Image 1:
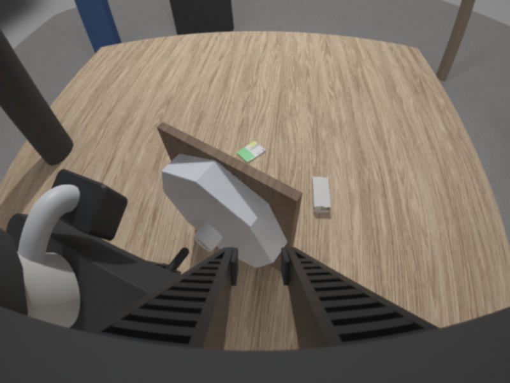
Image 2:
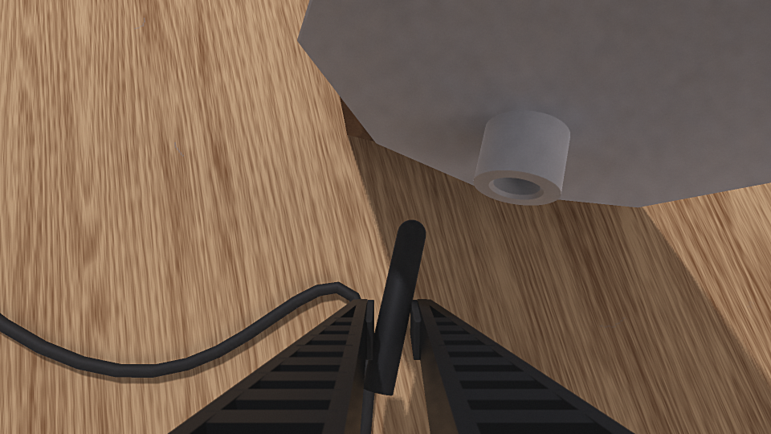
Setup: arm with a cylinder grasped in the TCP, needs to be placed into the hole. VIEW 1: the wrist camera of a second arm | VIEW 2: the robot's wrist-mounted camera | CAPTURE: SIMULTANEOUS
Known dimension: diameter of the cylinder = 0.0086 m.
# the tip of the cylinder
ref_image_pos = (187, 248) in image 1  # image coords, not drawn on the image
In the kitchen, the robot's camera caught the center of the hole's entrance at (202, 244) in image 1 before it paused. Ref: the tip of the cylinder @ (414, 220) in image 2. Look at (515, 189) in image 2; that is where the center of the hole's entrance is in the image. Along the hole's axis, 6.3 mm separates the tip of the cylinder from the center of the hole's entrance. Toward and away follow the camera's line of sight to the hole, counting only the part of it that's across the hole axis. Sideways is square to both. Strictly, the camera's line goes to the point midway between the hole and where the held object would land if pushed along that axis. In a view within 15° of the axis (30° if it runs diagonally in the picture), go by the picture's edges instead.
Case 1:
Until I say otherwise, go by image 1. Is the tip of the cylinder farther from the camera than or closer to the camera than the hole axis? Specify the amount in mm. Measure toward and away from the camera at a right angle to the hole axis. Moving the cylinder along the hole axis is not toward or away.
Farther, 33.3 mm

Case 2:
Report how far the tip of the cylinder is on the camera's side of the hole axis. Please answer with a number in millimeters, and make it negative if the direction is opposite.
-33.3

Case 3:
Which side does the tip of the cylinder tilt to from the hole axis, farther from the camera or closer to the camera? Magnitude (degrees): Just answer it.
Farther, 1°
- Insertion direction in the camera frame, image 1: [0.57, -0.70, 0.43]
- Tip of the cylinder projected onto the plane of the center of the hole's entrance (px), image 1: (191, 243)
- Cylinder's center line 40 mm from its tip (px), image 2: (384, 357)
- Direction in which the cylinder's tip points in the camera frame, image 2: [0.22, -0.94, 0.26]
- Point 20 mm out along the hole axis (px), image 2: (500, 270)
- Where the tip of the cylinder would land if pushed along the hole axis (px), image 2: (419, 201)
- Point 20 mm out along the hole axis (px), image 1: (187, 262)
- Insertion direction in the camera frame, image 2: [0.26, -0.93, 0.26]

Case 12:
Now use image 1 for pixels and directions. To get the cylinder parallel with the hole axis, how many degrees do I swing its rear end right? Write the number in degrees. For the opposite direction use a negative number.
-2

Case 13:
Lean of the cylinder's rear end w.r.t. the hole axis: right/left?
Right
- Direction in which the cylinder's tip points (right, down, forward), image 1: [0.54, -0.71, 0.45]
